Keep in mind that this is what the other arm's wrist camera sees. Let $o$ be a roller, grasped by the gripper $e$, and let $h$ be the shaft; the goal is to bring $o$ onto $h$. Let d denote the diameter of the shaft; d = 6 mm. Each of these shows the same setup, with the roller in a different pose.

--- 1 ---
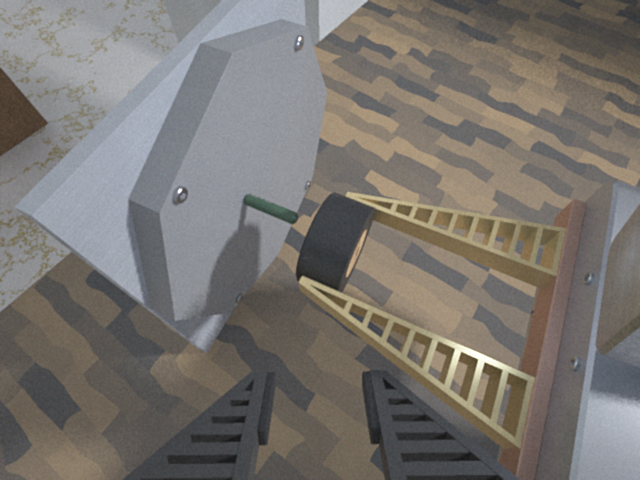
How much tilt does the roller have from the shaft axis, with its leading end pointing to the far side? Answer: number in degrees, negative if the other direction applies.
-1
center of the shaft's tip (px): (296, 219)

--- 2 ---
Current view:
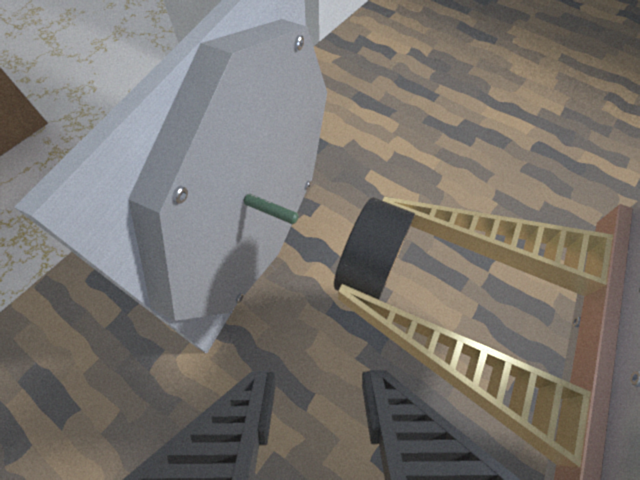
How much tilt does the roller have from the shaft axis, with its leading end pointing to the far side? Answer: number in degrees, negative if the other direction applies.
0
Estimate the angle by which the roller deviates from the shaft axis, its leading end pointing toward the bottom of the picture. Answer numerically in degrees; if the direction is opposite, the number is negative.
0
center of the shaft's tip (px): (296, 219)

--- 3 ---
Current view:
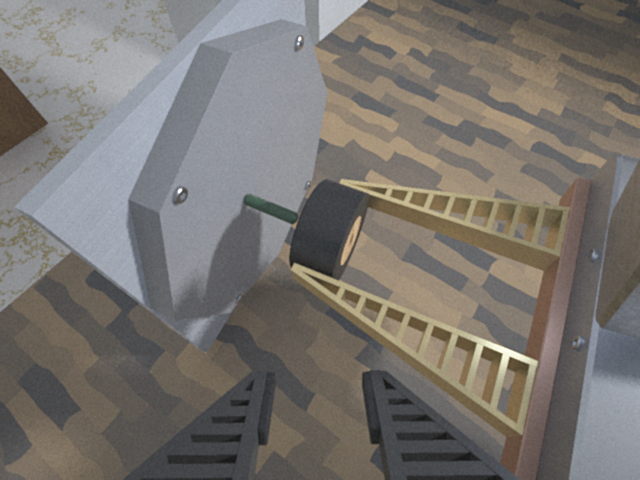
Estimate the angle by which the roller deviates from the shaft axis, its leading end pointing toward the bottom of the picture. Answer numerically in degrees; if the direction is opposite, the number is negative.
2
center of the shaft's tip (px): (296, 219)

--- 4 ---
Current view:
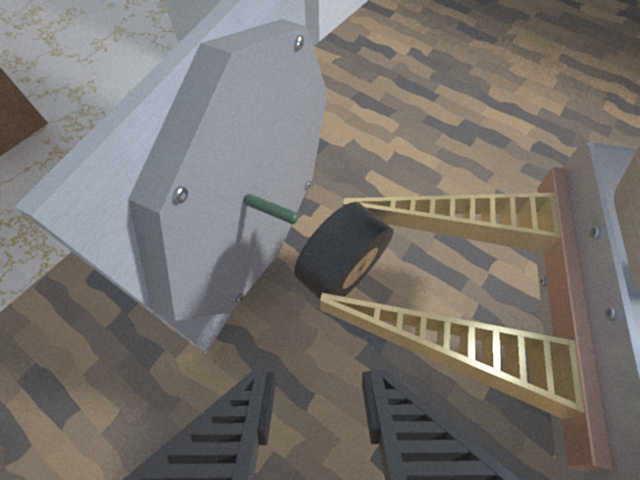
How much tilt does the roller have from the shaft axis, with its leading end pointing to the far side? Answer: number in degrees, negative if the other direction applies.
7
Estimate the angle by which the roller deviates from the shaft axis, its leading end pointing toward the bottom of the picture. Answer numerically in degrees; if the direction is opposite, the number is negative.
-17
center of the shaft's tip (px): (296, 219)

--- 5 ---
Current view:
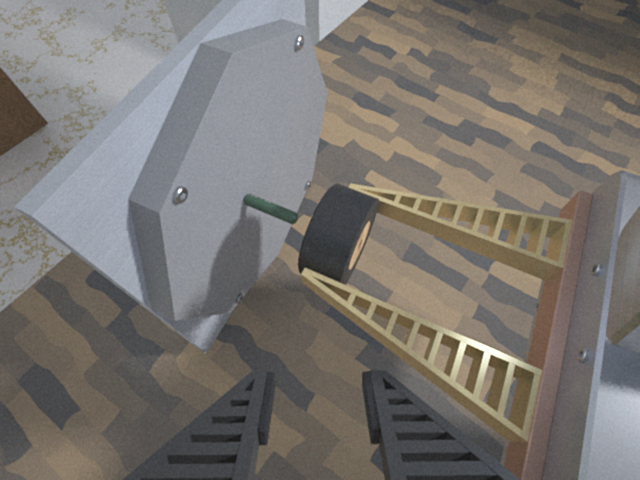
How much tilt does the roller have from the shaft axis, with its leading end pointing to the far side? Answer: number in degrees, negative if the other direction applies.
0
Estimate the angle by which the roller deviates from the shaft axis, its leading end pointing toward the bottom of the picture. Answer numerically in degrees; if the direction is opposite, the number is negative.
0
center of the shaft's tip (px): (296, 219)

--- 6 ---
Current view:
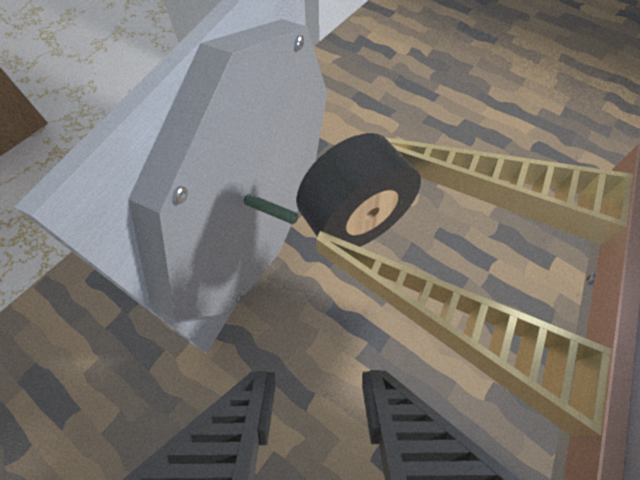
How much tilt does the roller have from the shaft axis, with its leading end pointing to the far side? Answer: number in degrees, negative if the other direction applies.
22
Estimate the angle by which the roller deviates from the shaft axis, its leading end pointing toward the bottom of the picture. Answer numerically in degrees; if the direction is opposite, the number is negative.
-27
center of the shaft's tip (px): (296, 219)
